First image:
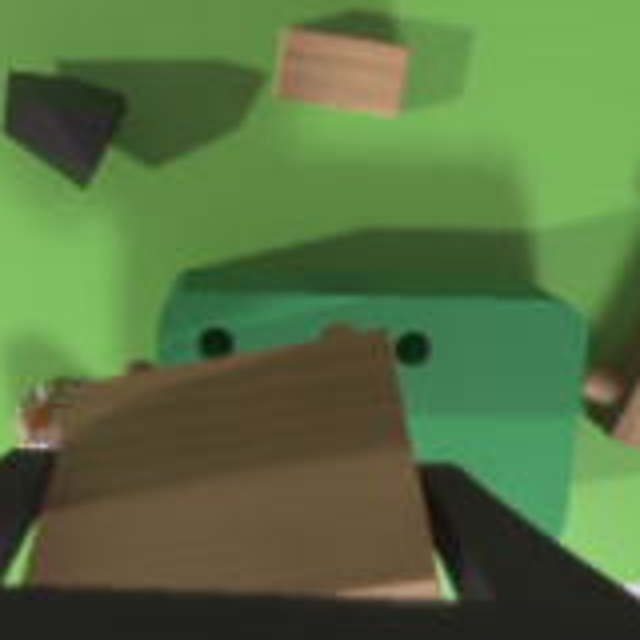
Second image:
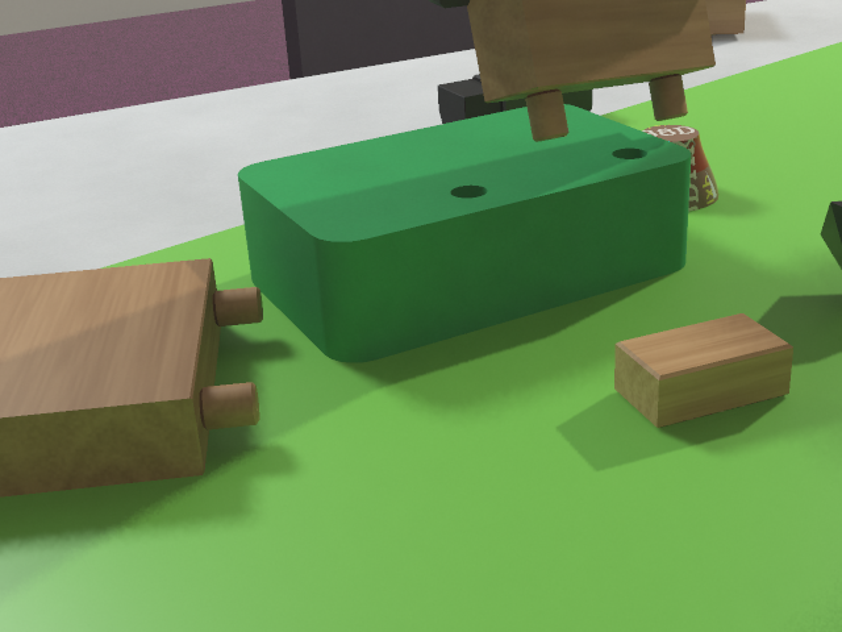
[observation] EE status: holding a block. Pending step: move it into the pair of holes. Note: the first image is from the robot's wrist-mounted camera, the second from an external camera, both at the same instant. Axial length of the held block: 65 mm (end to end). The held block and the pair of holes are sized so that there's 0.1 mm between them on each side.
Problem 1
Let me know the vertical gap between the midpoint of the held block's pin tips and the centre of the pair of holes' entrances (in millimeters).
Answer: 6.8

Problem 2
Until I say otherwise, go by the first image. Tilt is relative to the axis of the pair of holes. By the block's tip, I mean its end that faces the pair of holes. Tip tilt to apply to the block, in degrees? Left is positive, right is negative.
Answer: +7°

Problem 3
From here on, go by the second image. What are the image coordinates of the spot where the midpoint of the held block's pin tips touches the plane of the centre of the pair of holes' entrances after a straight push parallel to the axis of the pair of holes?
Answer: [614, 157]

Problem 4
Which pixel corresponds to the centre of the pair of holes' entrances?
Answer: [551, 172]

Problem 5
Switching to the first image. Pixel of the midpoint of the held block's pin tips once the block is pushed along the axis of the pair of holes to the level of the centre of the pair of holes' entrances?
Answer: [237, 344]

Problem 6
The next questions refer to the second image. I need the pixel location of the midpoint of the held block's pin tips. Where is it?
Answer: [614, 128]

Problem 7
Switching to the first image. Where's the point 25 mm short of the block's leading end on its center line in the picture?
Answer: [234, 441]

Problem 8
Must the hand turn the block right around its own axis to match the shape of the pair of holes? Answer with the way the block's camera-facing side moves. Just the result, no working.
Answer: Yes

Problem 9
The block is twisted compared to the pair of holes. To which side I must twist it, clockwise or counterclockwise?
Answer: Clockwise

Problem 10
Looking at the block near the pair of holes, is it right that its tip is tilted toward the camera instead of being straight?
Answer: Yes

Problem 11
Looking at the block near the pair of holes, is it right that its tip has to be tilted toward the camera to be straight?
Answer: No

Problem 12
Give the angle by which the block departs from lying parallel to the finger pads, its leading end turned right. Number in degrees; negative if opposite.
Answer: 0

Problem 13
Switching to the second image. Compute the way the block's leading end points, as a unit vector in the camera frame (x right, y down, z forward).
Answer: [0.19, 0.98, 0.10]

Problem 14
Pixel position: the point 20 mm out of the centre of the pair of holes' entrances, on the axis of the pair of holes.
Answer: [551, 80]

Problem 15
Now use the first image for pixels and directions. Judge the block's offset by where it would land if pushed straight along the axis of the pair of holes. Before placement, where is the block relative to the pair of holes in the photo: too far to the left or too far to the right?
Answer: It's too far to the left.

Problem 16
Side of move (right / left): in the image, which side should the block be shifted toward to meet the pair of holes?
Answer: Right

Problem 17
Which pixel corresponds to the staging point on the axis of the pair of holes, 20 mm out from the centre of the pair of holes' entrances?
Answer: [326, 377]

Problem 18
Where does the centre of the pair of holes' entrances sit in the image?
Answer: [314, 347]

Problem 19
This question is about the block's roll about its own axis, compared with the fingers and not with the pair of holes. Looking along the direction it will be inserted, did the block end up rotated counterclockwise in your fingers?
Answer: Yes

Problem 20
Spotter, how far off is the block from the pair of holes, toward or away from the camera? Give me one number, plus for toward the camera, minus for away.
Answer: +4.3 mm

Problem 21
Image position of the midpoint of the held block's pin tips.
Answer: [237, 353]
